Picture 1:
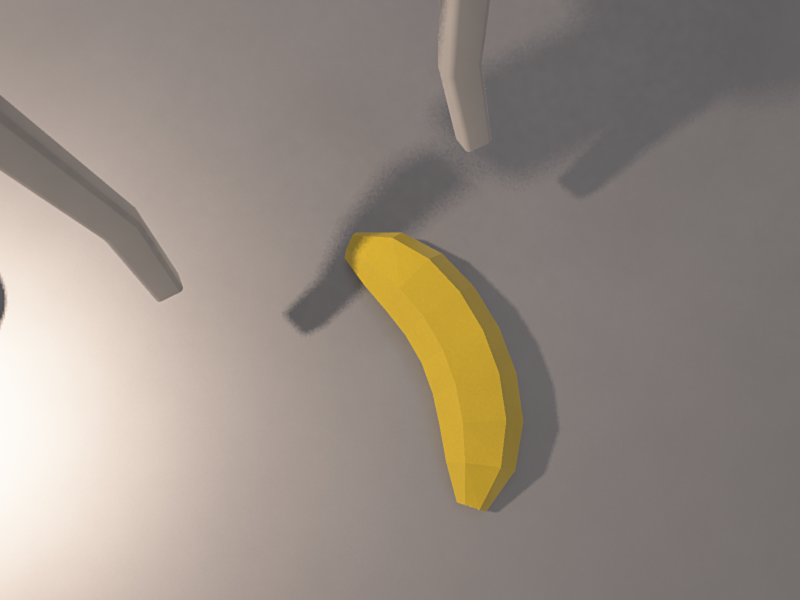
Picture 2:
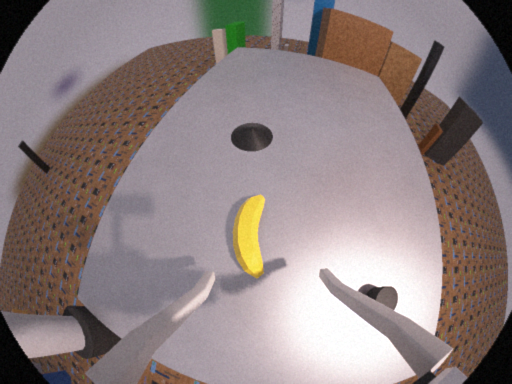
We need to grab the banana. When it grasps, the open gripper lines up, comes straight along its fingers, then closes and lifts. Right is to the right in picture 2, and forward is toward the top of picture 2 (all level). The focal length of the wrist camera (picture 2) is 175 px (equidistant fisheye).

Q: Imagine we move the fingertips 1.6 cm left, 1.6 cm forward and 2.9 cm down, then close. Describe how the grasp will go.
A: It slips out of the fingers as they lift.

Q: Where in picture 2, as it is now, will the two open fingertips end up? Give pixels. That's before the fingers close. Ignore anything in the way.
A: [207, 260] and [294, 260]
